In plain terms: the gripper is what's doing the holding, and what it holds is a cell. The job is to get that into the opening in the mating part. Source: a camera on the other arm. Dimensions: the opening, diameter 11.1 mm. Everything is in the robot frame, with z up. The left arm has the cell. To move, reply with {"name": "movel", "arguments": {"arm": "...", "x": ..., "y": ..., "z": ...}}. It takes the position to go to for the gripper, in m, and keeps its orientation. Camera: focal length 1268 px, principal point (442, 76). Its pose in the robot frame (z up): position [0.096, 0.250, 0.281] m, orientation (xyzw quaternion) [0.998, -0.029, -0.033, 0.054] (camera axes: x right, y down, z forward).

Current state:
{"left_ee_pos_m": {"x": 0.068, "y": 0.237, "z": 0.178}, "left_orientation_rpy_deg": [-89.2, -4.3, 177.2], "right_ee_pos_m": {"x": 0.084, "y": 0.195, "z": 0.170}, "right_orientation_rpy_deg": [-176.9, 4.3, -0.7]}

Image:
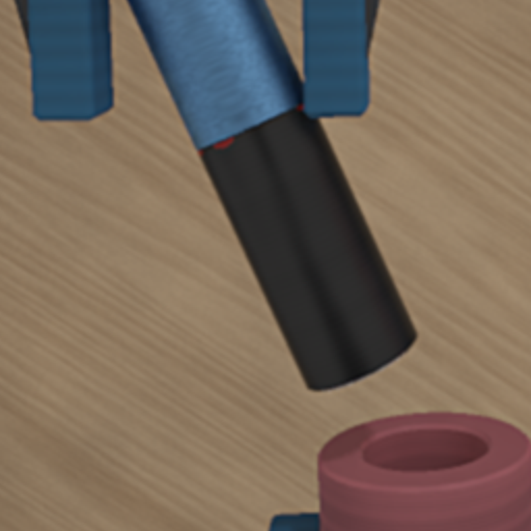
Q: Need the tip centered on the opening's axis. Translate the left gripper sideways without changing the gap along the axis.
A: {"name": "movel", "arguments": {"arm": "left", "x": 0.073, "y": 0.237, "z": 0.175}}
